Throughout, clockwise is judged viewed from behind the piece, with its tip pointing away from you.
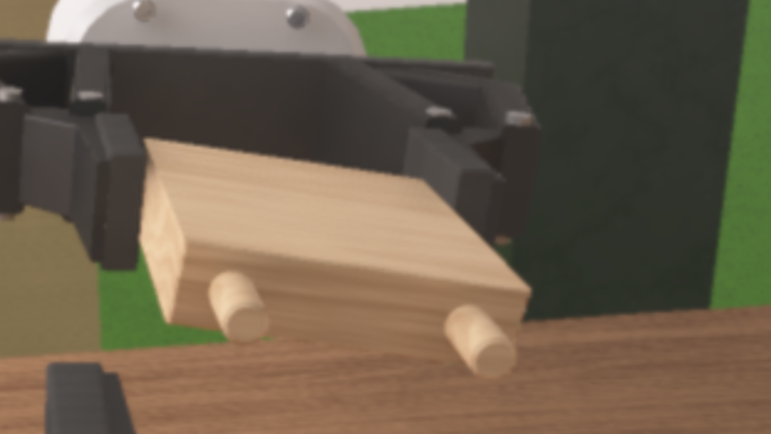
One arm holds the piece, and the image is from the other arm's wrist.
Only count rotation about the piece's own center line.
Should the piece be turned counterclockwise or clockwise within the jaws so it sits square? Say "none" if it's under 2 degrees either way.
clockwise
